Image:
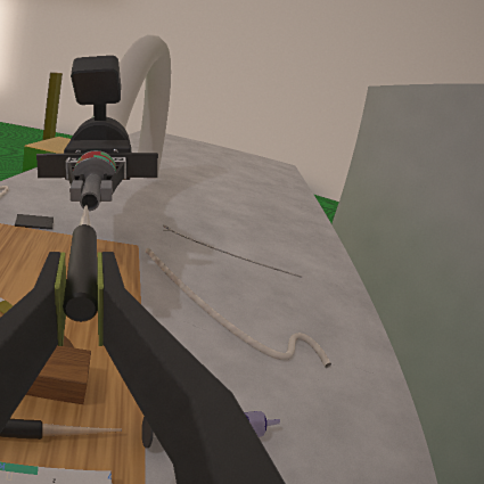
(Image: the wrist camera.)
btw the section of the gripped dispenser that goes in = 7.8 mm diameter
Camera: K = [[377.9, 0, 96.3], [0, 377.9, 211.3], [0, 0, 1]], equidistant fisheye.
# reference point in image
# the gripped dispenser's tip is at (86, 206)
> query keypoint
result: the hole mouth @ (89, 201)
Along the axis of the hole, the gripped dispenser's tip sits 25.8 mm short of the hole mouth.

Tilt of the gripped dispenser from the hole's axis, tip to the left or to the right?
Left
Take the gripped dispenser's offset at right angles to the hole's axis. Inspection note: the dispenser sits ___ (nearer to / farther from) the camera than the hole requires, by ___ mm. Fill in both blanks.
Nearer to, 5.4 mm
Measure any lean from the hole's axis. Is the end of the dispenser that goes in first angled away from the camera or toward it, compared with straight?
away
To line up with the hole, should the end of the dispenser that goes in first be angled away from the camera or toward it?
toward
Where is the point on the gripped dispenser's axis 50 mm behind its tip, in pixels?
(84, 238)
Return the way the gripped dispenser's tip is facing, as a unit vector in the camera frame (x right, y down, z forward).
[-0.01, -0.31, 0.95]
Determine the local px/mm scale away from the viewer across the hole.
1.4
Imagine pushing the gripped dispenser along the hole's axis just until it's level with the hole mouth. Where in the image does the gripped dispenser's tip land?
(89, 193)
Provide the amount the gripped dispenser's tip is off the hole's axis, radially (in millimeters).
5.6 mm
